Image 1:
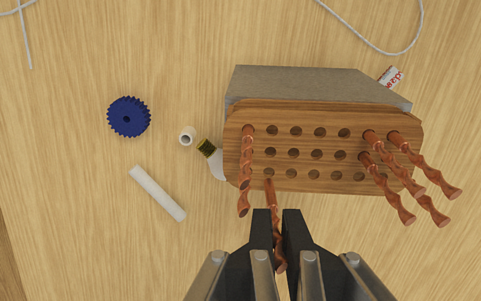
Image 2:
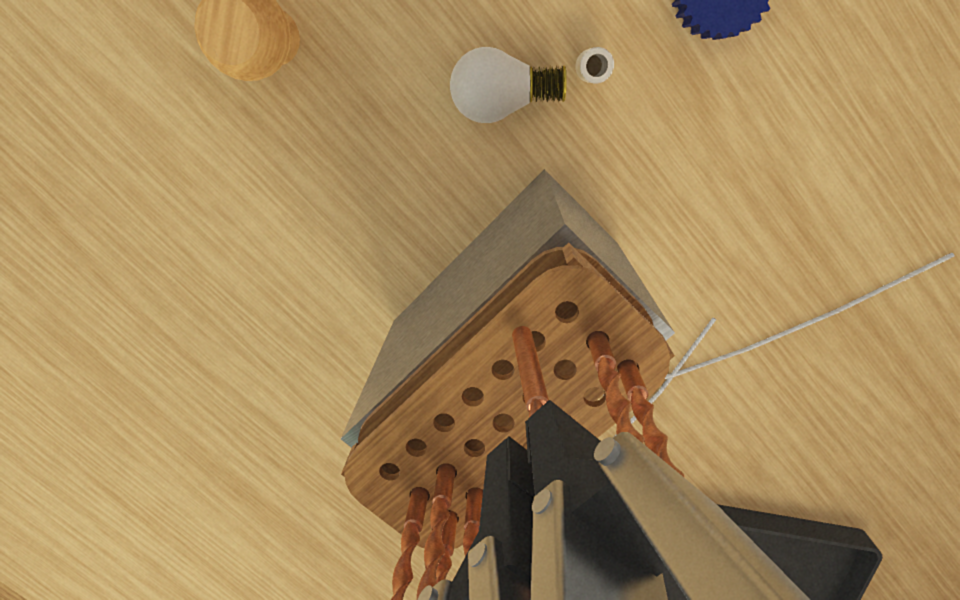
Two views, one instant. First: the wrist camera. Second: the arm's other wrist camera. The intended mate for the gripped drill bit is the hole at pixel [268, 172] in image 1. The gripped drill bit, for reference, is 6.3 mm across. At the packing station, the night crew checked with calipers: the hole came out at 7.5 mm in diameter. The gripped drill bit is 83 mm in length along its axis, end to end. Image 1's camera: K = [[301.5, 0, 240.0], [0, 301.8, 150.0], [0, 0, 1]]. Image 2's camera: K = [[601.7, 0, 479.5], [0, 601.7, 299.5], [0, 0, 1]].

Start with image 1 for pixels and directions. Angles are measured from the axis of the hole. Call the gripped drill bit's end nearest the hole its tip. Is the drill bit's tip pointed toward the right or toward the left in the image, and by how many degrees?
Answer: Toward the left, 2°
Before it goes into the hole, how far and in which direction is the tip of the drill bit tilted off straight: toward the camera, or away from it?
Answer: 8° away from the camera
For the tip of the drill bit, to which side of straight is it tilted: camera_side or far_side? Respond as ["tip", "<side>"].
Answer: ["tip", "far_side"]
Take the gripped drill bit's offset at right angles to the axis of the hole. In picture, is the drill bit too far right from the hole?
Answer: No
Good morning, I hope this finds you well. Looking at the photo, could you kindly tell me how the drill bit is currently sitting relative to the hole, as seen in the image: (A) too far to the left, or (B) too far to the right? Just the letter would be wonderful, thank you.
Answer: A
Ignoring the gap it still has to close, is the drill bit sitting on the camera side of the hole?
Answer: No
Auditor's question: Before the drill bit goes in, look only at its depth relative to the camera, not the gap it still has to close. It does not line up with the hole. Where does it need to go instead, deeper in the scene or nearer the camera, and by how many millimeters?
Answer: Nearer the camera, 6 mm
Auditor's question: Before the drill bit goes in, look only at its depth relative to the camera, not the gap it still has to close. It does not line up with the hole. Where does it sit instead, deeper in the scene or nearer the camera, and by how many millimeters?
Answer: Deeper in the scene, 6 mm
